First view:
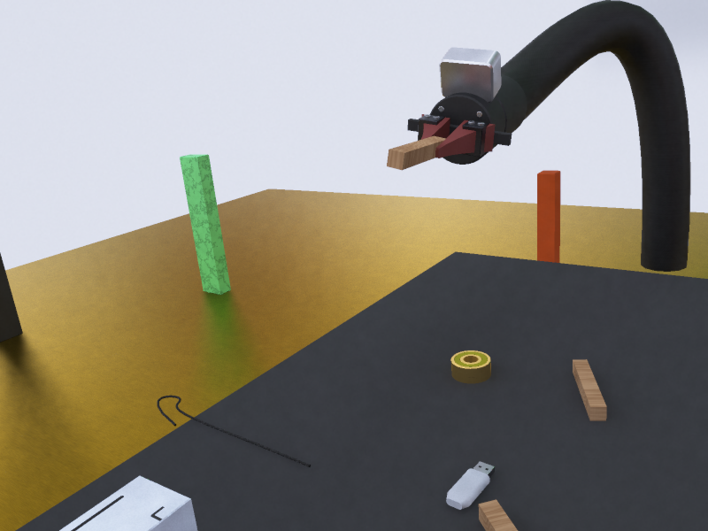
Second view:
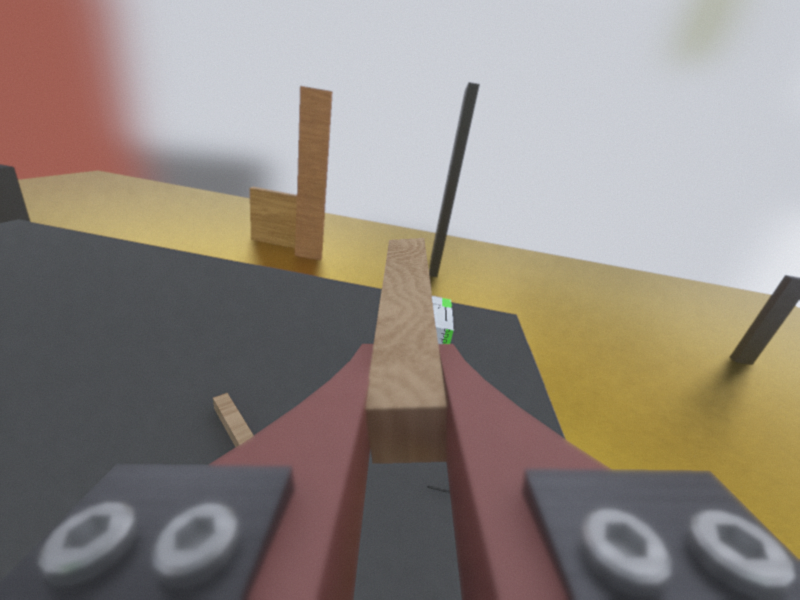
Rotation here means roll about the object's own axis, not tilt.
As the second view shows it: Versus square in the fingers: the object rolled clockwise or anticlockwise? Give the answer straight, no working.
Anticlockwise

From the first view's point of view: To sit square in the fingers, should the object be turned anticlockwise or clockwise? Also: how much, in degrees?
Anticlockwise, 3.1°

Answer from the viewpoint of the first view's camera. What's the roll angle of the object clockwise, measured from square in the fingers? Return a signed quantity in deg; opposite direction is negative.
3.1
